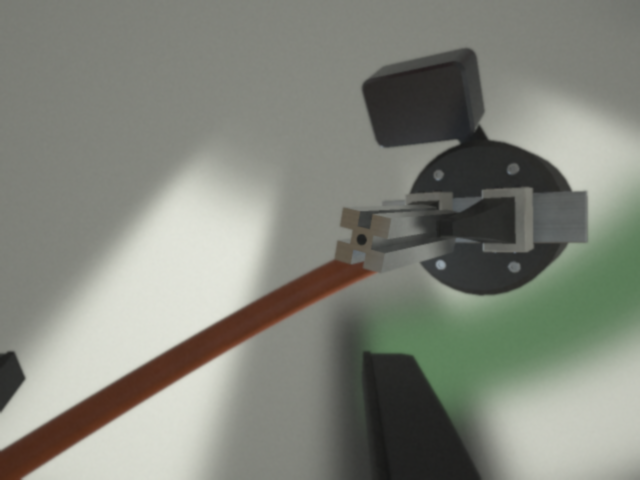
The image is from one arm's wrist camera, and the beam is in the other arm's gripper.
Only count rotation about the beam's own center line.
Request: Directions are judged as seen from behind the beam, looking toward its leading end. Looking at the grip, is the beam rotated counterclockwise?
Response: yes

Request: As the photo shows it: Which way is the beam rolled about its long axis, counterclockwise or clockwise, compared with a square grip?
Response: clockwise

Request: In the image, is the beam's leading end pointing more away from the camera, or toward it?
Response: toward

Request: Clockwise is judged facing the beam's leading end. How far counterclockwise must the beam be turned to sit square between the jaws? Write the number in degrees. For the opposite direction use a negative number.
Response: +14

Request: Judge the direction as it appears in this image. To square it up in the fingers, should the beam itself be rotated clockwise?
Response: no
